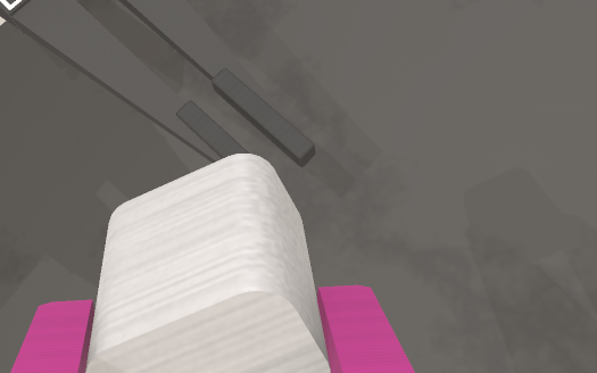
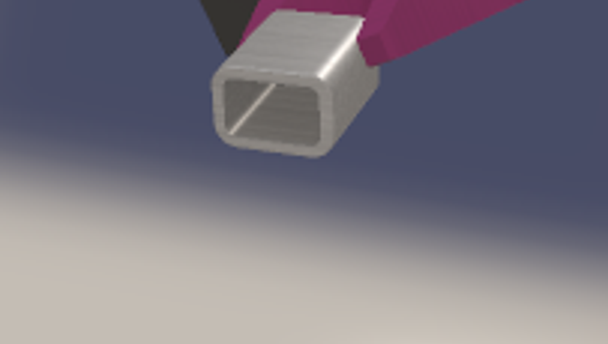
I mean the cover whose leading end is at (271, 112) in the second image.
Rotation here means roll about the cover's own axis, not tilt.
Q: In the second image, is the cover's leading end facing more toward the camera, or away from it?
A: toward
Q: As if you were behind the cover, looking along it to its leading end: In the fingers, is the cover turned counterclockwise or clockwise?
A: counterclockwise
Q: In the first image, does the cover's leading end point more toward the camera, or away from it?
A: away
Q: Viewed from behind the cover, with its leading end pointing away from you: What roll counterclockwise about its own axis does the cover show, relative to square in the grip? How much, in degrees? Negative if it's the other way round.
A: 25
